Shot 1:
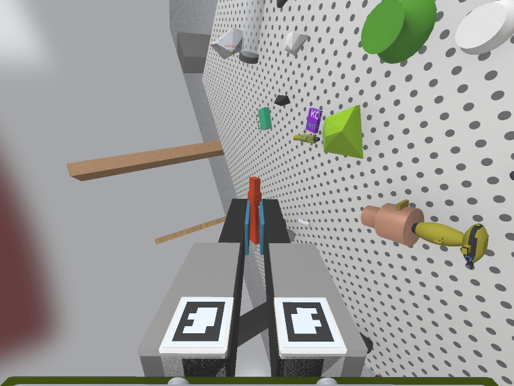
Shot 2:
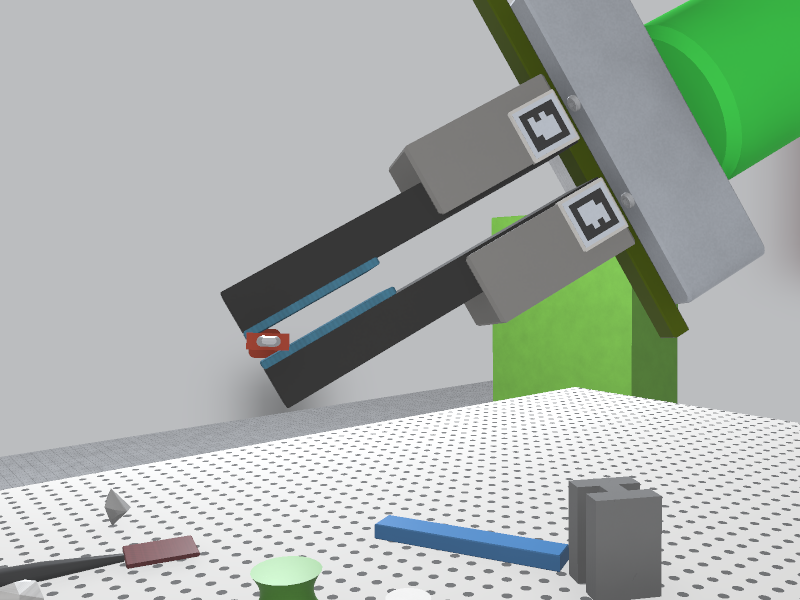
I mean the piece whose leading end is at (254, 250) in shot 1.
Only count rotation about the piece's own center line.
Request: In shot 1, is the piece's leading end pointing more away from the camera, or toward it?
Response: away
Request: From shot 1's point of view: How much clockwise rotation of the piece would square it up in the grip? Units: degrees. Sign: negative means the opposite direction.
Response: 32
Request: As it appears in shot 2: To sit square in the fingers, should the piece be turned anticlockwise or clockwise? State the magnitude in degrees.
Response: 32 deg anticlockwise
